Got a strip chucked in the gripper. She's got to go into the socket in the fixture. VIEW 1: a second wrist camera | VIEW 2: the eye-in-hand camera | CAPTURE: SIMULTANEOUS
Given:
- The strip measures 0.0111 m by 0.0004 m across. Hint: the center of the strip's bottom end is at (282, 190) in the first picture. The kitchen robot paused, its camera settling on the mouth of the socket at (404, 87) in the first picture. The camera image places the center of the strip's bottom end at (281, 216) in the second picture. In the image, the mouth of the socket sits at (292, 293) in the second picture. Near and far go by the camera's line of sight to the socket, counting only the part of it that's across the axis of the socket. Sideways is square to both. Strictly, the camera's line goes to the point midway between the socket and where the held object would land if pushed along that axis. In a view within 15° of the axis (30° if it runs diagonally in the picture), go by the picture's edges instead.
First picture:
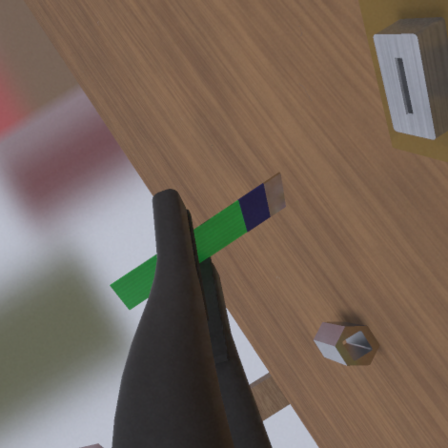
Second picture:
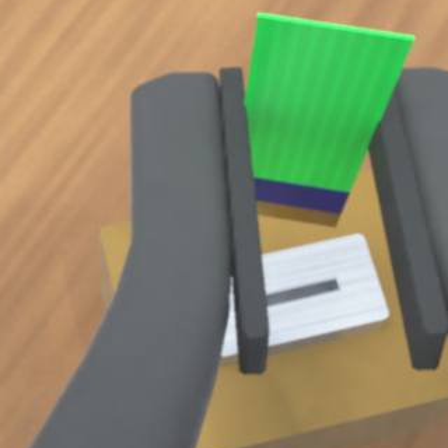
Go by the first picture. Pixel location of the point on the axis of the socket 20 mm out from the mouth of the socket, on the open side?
(321, 138)

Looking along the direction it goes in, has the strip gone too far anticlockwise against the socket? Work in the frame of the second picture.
No

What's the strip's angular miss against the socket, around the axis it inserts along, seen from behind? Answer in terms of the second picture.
23 degrees clockwise

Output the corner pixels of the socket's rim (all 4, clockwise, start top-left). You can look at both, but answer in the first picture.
(395, 59), (401, 59), (412, 114), (407, 113)

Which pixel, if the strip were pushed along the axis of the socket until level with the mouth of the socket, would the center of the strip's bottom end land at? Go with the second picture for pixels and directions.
(248, 302)

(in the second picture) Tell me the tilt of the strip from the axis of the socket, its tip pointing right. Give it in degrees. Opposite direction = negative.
+2

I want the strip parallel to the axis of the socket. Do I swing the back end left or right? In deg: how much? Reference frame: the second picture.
right, 2 degrees

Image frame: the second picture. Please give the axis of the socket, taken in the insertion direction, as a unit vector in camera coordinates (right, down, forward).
[-0.05, 0.40, 0.91]

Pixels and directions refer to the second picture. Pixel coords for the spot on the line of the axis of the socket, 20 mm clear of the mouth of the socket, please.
(318, 242)

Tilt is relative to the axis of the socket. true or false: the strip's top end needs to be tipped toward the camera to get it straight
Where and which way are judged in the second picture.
false

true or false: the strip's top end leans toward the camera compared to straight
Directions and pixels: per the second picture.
true

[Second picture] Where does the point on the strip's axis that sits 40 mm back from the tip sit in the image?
(334, 29)

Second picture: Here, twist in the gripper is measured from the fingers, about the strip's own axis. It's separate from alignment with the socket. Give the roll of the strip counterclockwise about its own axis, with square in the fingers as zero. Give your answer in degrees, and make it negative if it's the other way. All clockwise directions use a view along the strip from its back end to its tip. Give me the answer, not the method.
-11

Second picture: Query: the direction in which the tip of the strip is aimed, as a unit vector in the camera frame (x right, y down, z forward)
[-0.01, 0.39, 0.92]

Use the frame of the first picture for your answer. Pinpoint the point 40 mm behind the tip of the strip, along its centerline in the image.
(121, 297)

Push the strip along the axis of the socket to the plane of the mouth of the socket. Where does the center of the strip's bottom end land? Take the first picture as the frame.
(408, 112)

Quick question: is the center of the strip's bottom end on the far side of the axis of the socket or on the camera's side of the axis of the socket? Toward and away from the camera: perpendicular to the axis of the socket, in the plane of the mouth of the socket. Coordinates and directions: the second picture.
camera's side

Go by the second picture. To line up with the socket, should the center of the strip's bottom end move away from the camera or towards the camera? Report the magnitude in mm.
away, 3.4 mm

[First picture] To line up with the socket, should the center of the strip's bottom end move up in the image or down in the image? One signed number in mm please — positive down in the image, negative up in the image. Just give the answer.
-4.9

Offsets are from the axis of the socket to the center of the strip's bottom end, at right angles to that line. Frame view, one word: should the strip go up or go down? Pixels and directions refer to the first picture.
up

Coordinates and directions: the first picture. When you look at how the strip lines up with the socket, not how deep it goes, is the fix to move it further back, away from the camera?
No

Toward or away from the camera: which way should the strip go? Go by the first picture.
Toward the camera
